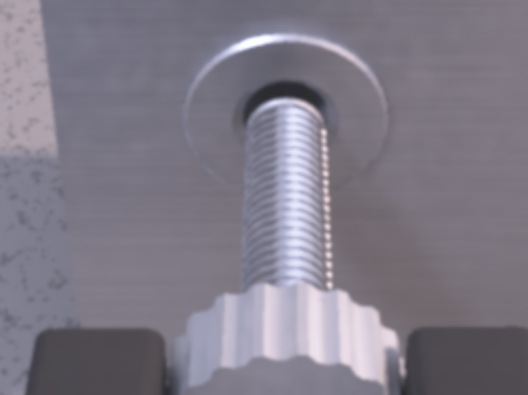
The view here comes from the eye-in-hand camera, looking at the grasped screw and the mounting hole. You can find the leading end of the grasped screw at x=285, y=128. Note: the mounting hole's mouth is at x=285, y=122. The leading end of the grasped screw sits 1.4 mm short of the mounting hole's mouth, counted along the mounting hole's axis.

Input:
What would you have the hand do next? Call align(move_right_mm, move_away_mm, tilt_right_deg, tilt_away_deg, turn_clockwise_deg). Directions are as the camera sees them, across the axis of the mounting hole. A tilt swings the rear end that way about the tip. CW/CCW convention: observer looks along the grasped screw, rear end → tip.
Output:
align(0.0, 0.3, 0, 0, 0)
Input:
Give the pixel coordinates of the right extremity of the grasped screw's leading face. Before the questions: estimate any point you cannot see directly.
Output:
x=324, y=128
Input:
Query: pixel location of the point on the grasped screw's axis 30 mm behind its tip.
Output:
x=286, y=345
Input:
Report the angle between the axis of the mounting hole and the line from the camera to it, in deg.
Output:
37 degrees
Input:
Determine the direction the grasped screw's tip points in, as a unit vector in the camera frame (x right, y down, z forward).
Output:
[-0.02, -0.60, 0.80]
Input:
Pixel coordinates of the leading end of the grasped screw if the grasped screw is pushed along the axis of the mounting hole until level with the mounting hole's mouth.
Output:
x=285, y=120
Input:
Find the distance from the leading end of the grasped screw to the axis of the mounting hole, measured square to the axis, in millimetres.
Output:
0 mm
